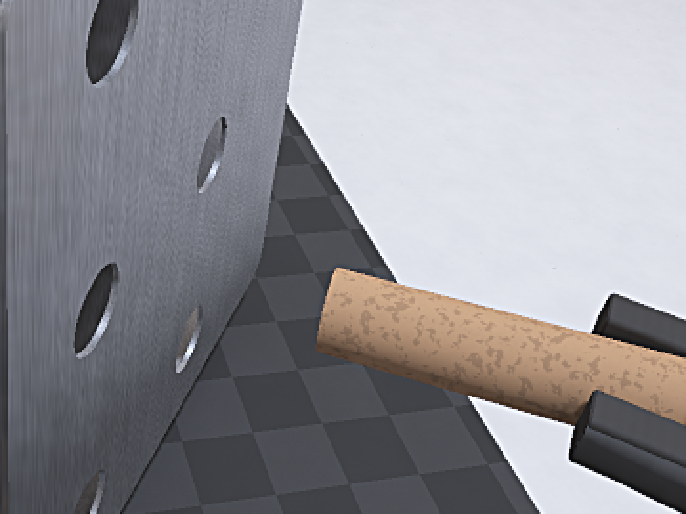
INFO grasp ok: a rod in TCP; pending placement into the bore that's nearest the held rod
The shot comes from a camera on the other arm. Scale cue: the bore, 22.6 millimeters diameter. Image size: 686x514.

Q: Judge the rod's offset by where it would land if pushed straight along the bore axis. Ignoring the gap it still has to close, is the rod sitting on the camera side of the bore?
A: No

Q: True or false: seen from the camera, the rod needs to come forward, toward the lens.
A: True

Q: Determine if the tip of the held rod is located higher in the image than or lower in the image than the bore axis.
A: higher

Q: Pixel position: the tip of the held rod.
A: (327, 309)

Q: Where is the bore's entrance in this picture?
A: (97, 310)

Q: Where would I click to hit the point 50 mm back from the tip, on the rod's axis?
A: (567, 375)

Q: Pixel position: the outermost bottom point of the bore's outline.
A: (80, 358)

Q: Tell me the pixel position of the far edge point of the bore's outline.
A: (111, 313)

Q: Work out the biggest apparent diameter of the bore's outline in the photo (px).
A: 101 px

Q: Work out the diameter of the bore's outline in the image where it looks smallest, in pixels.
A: 30 px

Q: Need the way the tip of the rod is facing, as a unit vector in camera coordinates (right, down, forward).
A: [-0.93, -0.20, 0.32]

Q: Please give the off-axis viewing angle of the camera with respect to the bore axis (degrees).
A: 72°

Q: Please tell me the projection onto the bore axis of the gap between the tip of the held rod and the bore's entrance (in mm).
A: 48.2 mm

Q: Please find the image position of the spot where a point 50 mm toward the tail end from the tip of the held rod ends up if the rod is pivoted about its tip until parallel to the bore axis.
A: (563, 392)

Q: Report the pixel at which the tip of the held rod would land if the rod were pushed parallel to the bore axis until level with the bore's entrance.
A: (130, 240)
